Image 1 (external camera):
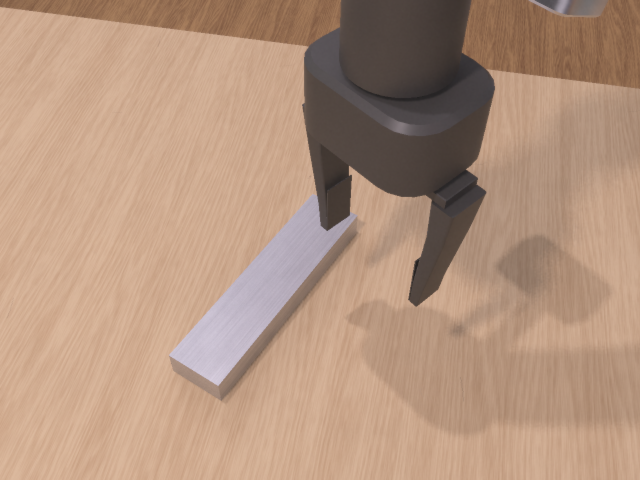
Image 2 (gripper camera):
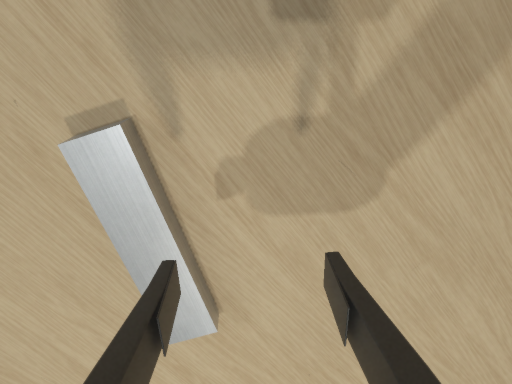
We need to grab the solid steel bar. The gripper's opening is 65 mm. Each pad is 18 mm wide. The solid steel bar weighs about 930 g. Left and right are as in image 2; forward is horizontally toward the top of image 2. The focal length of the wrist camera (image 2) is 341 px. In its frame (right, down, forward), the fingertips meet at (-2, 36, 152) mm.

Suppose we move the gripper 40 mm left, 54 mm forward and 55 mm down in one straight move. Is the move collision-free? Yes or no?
Yes
